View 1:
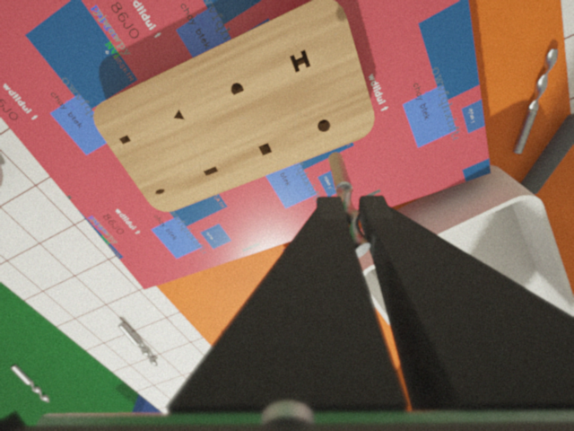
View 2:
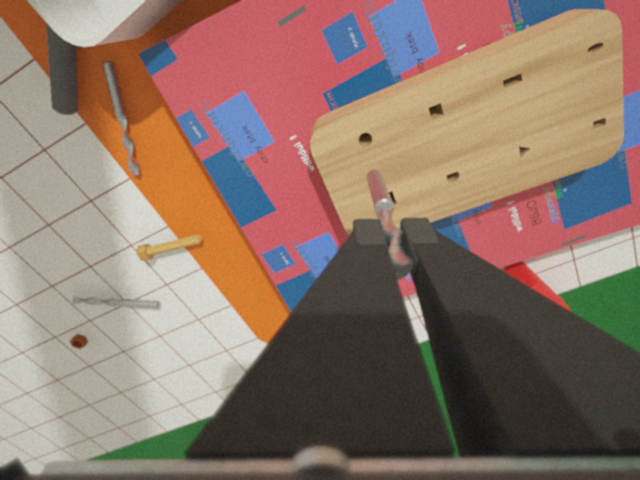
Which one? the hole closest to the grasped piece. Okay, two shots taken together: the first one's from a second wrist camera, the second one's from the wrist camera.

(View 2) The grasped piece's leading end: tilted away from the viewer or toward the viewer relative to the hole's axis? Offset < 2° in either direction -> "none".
none
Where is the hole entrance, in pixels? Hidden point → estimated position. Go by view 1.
[323, 125]
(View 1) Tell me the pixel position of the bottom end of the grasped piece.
[335, 158]
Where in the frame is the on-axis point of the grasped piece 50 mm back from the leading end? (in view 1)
[356, 233]
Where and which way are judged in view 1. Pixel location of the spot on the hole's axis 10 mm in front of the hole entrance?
[325, 132]
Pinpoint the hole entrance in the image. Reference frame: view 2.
[365, 139]
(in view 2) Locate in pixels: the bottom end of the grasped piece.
[374, 176]
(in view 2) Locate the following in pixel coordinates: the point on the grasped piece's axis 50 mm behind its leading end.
[398, 253]
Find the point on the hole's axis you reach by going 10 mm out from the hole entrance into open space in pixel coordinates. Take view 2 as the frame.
[367, 146]
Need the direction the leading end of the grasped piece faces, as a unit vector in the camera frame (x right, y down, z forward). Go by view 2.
[0.01, -0.50, 0.87]
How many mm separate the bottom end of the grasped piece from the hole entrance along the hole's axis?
42.6 mm
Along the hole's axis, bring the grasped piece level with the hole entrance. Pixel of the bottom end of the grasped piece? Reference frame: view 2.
[363, 140]
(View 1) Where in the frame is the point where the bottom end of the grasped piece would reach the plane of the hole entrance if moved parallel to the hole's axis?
[325, 125]
